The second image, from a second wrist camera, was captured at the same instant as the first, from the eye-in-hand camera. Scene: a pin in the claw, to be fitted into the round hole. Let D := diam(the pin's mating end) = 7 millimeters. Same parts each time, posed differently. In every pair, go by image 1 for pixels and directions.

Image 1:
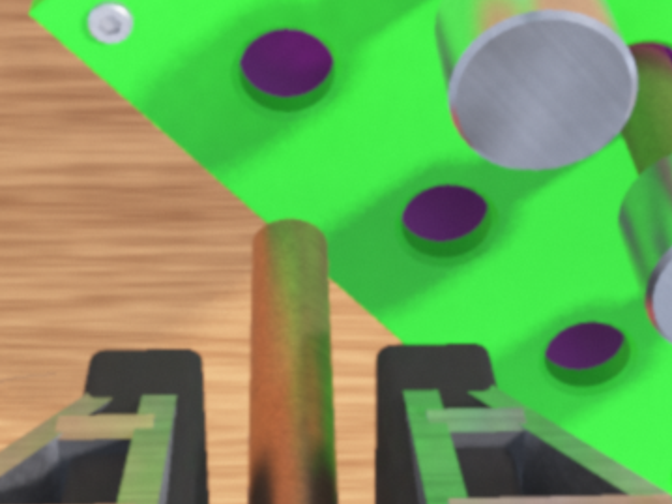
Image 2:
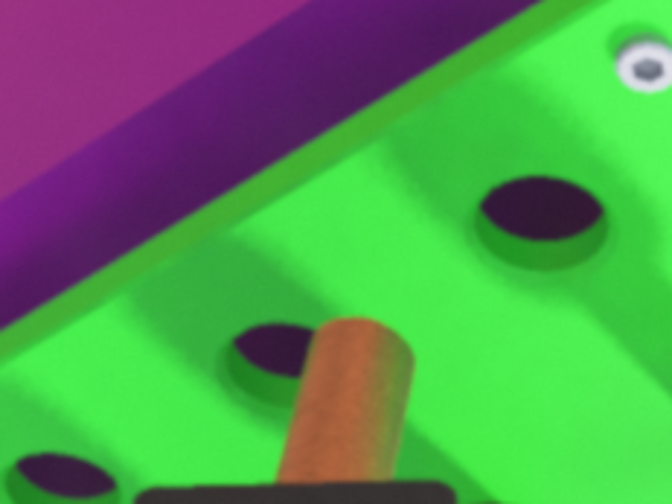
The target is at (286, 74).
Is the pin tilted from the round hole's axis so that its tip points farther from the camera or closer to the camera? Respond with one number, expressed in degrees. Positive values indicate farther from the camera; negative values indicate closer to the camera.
-7

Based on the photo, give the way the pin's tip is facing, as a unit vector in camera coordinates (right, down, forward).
[0.00, -0.59, 0.81]

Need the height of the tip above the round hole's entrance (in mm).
10.8

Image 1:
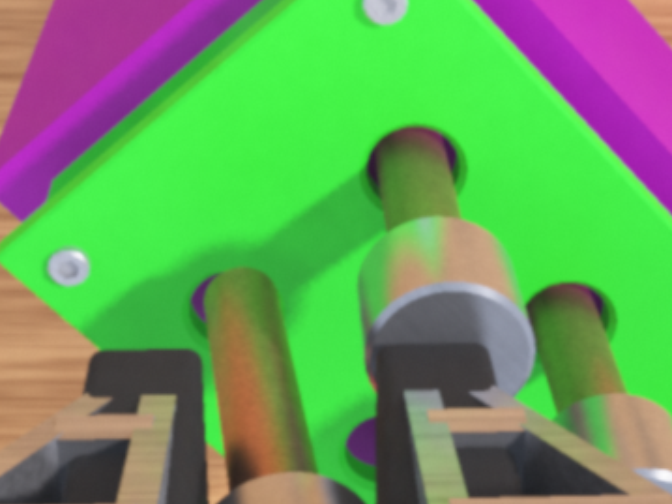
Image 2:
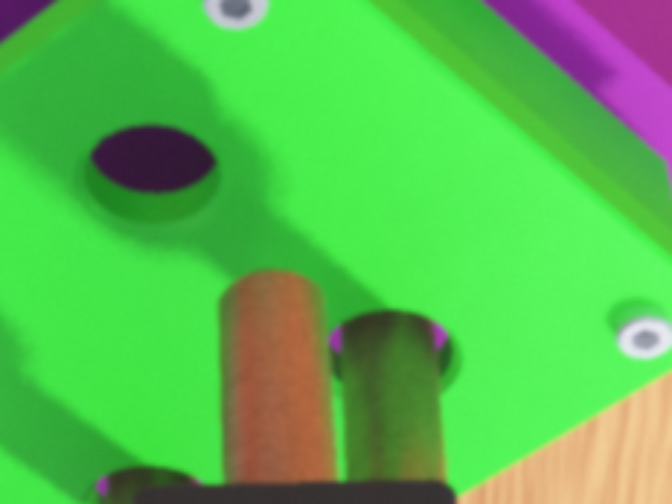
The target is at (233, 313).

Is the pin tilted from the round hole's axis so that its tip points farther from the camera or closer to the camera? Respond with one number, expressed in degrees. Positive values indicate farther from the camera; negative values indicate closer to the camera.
3

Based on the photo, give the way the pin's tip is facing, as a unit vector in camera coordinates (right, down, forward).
[-0.12, -0.34, 0.93]

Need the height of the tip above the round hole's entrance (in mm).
8.9

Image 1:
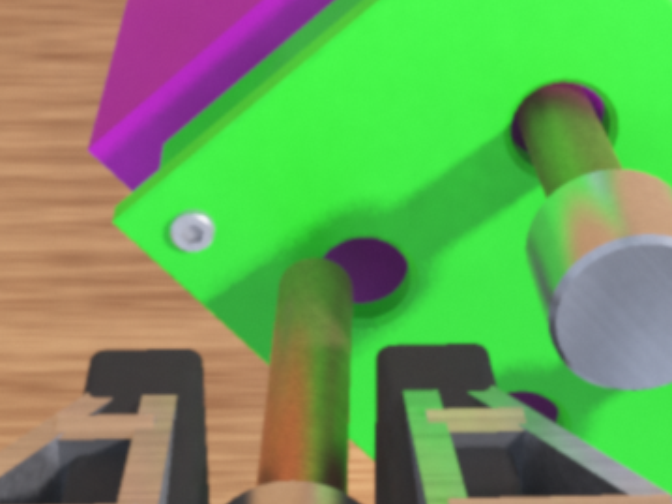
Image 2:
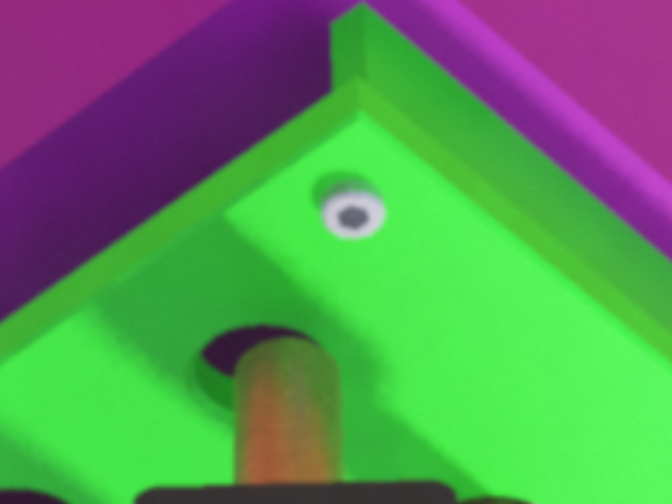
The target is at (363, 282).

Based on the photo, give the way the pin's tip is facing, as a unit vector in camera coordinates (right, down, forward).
[0.06, -0.38, 0.92]

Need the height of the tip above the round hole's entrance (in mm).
3.1
